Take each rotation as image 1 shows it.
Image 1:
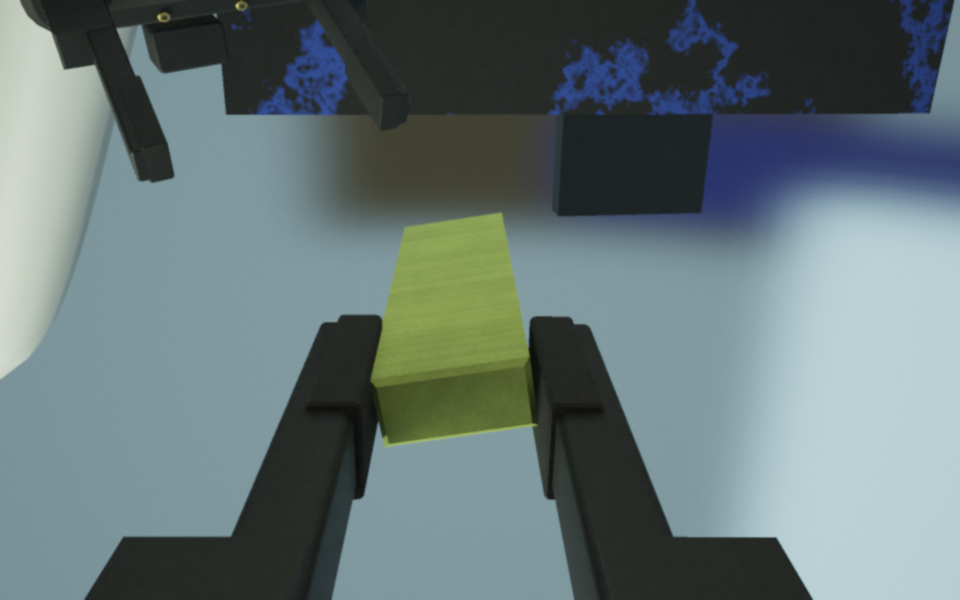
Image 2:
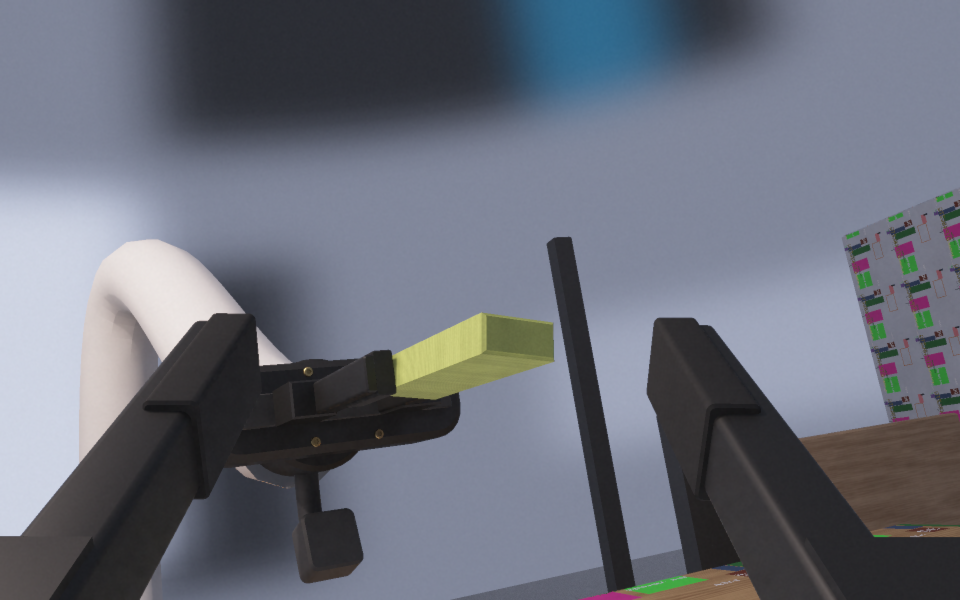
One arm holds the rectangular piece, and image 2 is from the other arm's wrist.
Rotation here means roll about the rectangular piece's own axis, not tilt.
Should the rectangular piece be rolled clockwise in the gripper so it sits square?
Yes

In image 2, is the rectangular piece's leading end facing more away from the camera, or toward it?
Toward
